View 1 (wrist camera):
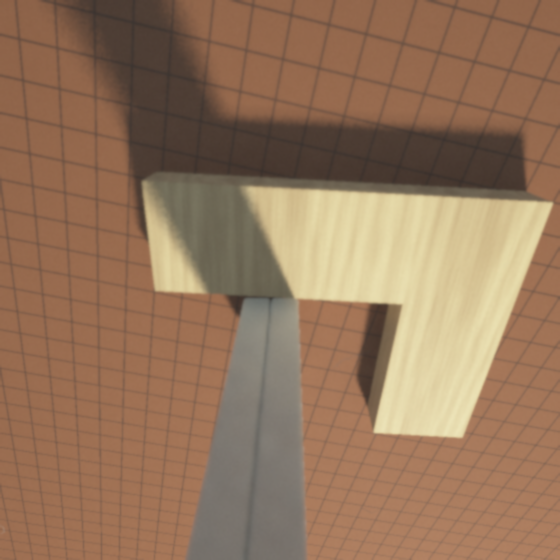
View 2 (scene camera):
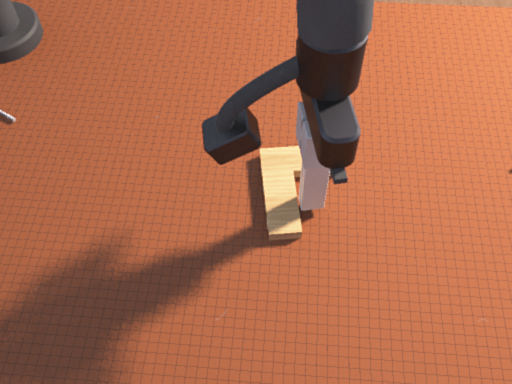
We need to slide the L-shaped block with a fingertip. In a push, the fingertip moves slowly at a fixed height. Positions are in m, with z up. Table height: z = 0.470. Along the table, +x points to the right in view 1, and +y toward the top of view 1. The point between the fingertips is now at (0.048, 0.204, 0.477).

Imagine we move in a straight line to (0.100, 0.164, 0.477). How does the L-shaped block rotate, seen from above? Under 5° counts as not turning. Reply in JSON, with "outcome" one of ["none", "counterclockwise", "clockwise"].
{"outcome": "counterclockwise"}

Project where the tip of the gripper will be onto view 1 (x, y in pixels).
(423, 427)

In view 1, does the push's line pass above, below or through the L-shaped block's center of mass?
Below it
